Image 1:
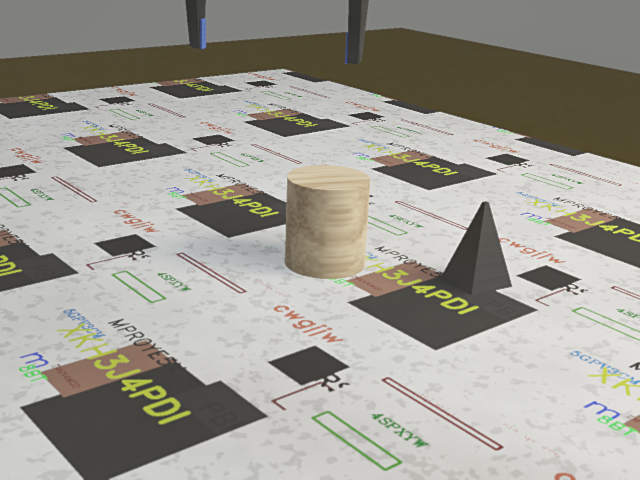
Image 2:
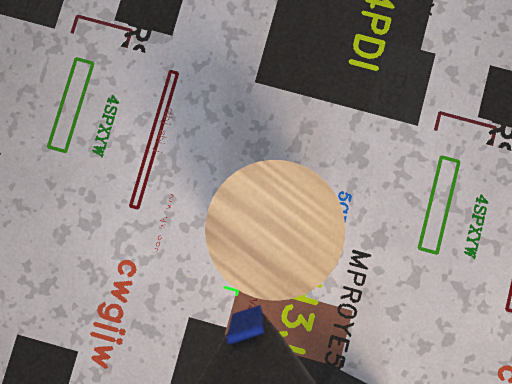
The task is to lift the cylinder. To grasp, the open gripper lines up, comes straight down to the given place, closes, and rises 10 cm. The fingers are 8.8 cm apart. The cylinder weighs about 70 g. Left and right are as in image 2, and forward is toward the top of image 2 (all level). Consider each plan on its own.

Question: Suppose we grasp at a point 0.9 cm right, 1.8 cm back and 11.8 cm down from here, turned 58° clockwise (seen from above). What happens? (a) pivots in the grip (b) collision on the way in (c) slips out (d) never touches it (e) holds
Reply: e

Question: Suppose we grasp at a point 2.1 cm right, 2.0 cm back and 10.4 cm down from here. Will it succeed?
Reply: Yes

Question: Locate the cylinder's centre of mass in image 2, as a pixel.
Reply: (272, 228)

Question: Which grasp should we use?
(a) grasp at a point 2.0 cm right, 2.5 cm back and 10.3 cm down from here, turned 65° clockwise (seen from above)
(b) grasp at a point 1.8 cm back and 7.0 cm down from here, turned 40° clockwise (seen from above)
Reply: (a)

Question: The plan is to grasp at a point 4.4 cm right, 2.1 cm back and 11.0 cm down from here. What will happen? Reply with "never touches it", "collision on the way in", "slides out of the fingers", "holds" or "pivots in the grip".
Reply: slides out of the fingers

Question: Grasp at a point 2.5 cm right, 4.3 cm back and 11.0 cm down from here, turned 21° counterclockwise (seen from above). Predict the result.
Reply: It's held firmly, and lifts cleanly.

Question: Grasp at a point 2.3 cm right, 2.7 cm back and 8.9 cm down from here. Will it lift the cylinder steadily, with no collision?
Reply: Yes

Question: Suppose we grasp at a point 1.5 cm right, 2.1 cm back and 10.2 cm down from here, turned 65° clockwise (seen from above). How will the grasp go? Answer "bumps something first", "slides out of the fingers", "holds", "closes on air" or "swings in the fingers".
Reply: holds

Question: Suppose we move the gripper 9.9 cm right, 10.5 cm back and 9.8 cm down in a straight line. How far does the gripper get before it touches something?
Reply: All the way
